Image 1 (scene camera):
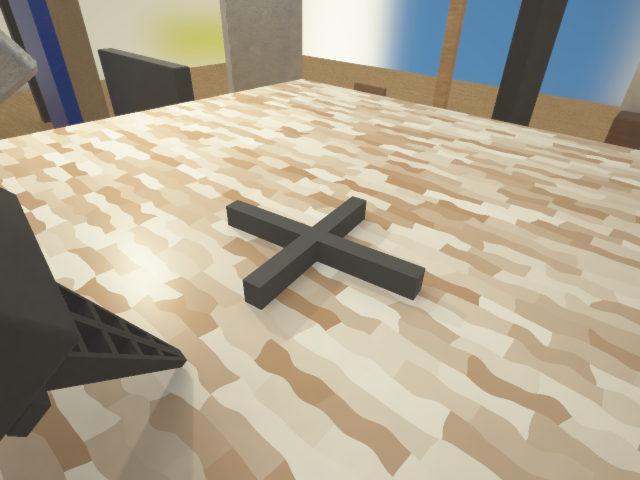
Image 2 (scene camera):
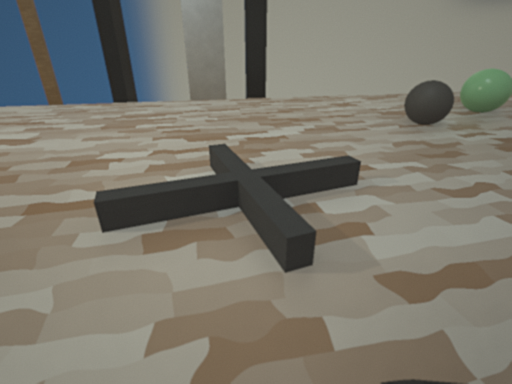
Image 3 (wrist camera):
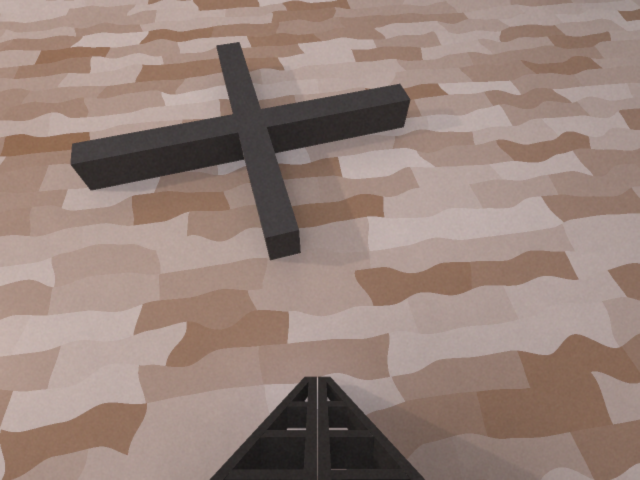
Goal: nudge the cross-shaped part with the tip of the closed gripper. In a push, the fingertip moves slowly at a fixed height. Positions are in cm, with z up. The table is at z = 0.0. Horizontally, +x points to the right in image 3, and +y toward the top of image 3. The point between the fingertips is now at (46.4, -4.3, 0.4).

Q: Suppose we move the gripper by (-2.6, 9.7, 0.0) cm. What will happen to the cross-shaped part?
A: It slides along with almost no turn.

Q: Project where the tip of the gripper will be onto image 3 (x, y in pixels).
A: (266, 178)

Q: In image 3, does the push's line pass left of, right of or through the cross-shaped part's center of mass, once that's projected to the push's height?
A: Through it

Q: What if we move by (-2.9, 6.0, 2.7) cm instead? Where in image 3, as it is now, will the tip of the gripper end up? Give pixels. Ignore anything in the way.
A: (243, 203)
